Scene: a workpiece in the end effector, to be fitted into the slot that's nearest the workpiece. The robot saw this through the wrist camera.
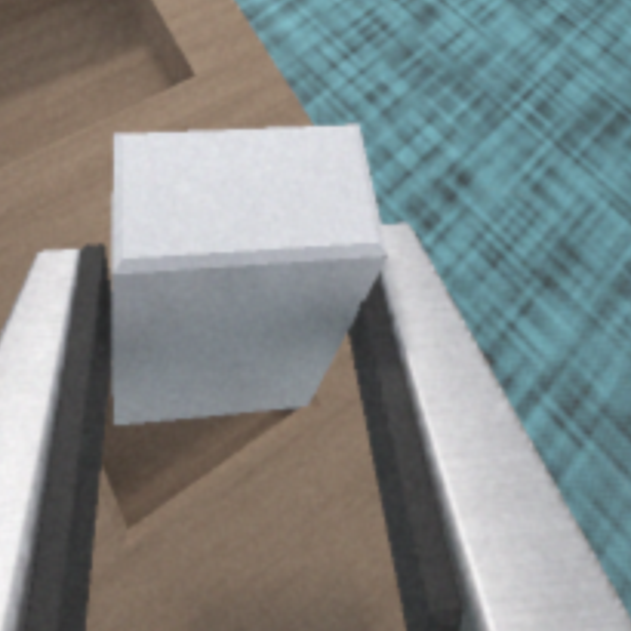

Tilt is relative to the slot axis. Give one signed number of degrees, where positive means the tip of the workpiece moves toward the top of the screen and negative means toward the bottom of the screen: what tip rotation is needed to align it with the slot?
8
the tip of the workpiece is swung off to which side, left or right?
right
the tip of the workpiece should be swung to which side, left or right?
left
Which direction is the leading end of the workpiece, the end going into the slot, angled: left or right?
right
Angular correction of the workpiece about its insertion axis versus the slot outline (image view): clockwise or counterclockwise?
counterclockwise
